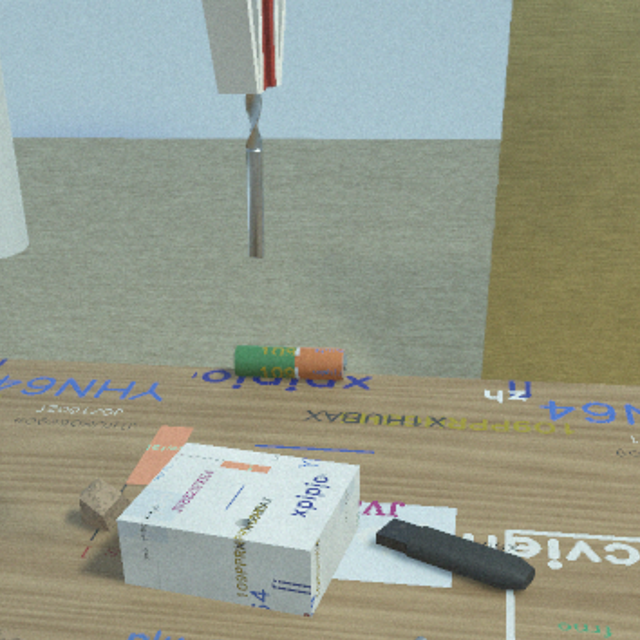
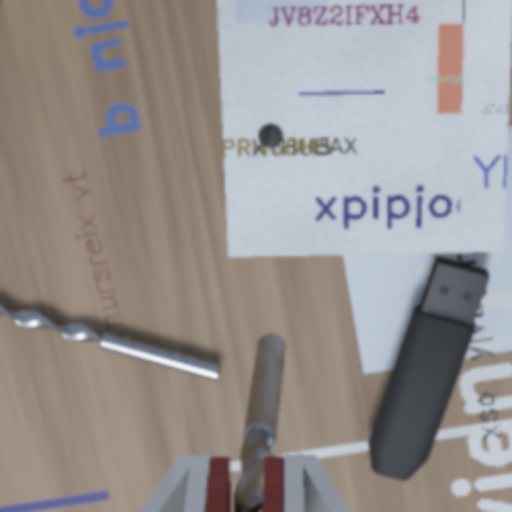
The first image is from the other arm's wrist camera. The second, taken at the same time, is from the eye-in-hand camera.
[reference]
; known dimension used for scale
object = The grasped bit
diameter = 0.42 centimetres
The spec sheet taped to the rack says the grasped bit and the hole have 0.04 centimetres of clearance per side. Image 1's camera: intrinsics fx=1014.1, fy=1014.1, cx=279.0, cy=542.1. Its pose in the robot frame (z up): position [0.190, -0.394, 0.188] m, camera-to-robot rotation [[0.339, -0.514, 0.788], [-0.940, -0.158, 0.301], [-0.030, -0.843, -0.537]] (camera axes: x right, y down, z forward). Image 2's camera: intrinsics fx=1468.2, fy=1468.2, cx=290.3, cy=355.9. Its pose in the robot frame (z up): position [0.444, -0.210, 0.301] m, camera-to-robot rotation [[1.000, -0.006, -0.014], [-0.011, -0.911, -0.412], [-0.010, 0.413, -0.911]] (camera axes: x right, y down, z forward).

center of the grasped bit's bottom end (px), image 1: x=256, y=256
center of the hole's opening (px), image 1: x=243, y=522
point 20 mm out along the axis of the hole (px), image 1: x=239, y=465
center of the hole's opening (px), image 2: x=270, y=135
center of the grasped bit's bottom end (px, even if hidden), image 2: x=271, y=345
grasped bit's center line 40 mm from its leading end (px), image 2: x=252, y=491
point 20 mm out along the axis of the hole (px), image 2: x=268, y=166
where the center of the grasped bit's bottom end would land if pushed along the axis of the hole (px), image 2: x=281, y=173
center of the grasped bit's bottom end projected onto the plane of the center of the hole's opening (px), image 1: x=268, y=523
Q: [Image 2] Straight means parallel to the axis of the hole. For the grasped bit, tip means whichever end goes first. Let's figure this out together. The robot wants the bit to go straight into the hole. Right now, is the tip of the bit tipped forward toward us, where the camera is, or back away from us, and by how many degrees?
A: Forward toward us, 2 degrees.
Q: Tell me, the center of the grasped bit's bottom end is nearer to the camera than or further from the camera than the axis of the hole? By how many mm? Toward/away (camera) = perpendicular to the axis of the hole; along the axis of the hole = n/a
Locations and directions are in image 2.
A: further, 7 mm
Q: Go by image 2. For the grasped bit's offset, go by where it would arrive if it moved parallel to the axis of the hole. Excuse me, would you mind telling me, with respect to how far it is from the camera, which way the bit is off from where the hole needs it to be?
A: Too far from the camera
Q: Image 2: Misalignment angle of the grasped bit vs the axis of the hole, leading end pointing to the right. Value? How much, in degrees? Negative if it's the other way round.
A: +2
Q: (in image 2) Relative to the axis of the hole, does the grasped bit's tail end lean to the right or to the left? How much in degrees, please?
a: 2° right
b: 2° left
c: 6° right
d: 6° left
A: b
